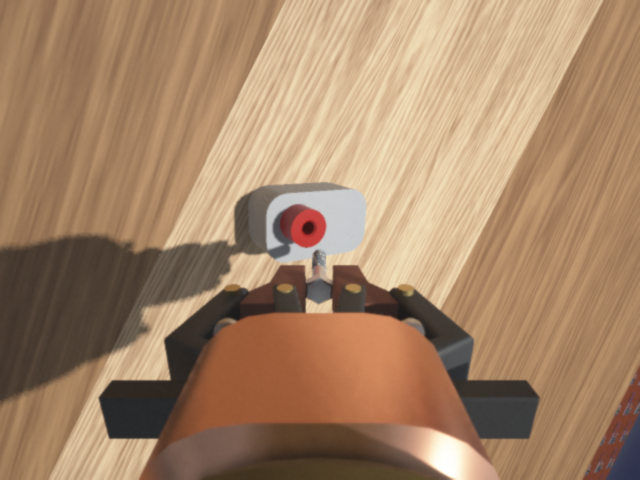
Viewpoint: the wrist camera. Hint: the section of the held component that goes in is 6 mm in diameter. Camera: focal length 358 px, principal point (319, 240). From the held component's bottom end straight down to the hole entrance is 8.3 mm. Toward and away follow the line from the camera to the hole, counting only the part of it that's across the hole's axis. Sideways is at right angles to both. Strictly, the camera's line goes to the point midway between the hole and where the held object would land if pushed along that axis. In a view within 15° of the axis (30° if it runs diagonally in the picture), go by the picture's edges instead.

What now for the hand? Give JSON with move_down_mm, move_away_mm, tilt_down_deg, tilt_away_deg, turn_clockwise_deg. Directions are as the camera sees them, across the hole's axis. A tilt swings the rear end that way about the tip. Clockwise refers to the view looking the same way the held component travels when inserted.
{"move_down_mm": -7.9, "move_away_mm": -6.2, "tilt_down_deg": -17, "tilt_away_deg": 24, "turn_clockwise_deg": 0}
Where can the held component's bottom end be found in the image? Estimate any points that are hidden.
(319, 255)
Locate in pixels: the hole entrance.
(309, 228)
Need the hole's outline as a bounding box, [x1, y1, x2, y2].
[303, 222, 315, 235]
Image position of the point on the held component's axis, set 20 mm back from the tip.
(319, 274)
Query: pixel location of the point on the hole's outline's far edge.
(314, 231)
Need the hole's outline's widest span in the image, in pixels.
14 px
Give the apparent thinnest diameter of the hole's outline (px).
12 px
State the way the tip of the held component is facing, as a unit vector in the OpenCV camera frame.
[0.00, -0.34, 0.94]
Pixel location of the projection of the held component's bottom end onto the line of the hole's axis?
(318, 233)
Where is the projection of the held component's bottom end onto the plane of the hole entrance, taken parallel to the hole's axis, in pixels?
(310, 249)
